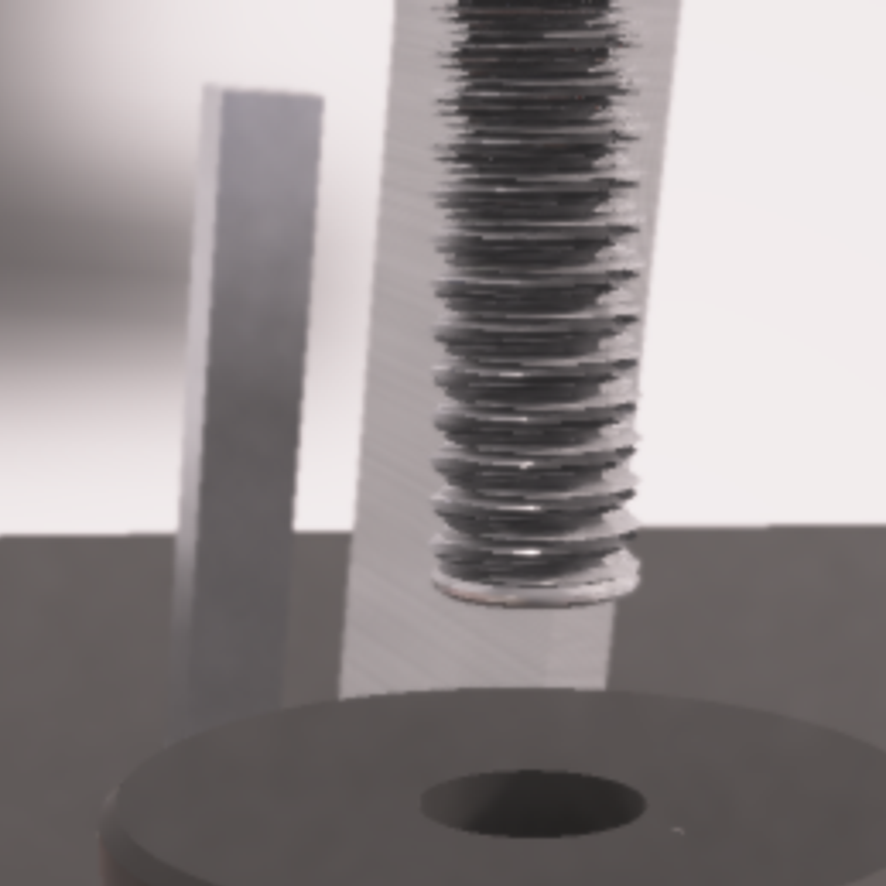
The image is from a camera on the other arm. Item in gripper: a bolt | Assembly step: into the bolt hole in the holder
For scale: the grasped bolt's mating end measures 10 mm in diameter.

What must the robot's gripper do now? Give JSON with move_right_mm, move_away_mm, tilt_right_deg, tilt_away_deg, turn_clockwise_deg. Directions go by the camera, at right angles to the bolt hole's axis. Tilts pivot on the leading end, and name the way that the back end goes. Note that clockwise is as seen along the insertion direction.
{"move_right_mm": 0.0, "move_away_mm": 0.0, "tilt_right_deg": 0, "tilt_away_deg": 0, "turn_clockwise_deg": 0}
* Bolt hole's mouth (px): (532, 802)
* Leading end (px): (534, 587)
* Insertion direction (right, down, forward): [-0.01, 0.95, 0.32]
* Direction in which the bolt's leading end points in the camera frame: [-0.01, 0.95, 0.32]
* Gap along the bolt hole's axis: 10 mm
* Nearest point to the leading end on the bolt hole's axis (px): (534, 587)
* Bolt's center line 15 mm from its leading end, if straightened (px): (536, 259)
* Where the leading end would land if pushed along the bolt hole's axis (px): (532, 802)
